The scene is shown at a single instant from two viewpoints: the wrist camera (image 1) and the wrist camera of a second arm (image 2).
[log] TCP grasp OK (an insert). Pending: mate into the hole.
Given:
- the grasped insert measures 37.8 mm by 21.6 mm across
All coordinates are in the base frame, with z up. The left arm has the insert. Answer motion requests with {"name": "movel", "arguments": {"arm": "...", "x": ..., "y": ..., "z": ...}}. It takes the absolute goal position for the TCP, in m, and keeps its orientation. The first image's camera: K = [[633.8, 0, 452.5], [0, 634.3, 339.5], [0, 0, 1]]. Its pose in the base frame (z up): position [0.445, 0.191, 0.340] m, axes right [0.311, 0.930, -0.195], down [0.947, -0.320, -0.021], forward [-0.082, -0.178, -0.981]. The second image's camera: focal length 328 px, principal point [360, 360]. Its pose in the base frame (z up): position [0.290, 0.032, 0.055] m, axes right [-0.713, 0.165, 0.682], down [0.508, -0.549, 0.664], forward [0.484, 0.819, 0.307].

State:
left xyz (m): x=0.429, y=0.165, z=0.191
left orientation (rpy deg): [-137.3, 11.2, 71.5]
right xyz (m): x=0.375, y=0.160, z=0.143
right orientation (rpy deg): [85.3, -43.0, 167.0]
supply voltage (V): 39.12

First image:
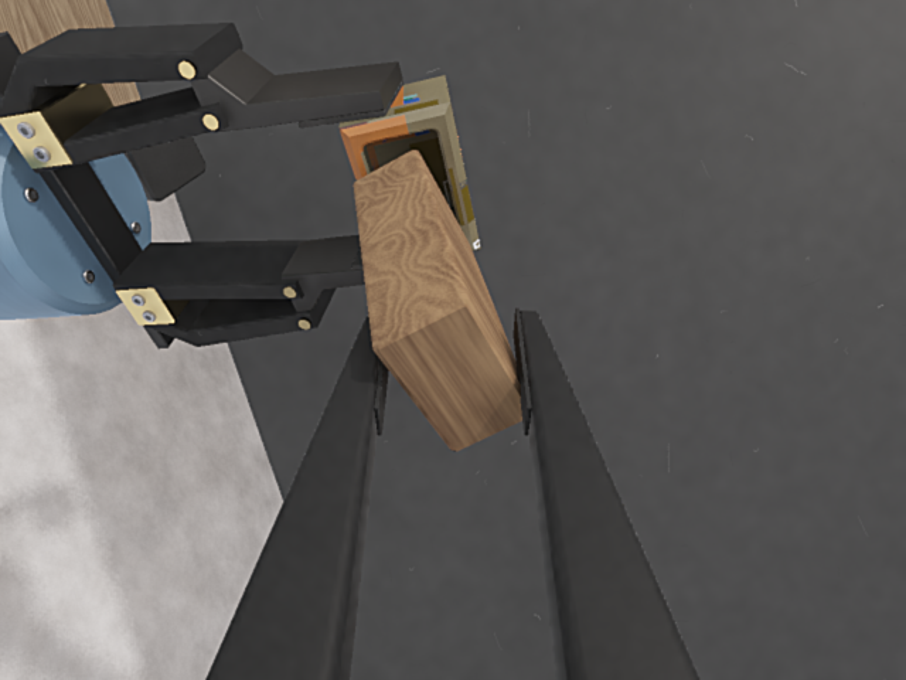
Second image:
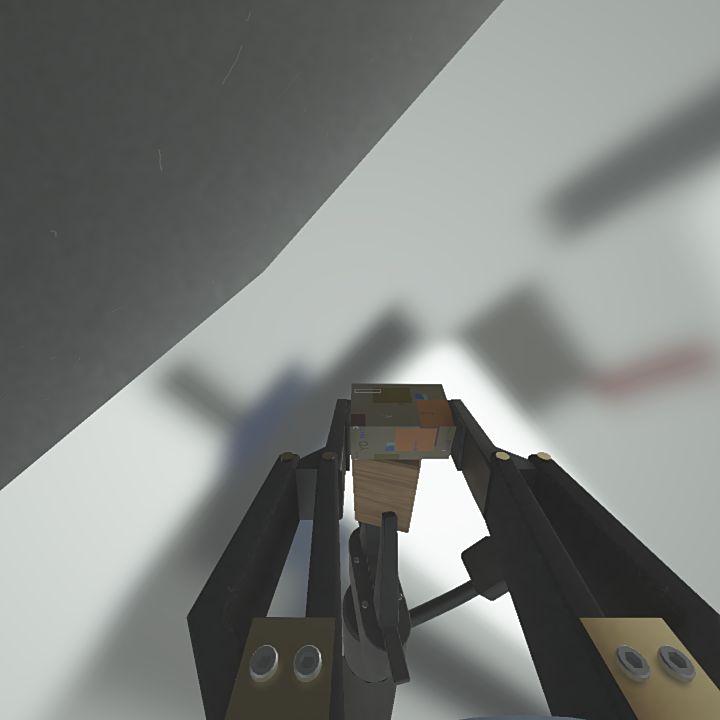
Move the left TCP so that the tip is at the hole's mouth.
{"name": "movel", "arguments": {"arm": "left", "x": 0.424, "y": 0.167, "z": 0.191}}
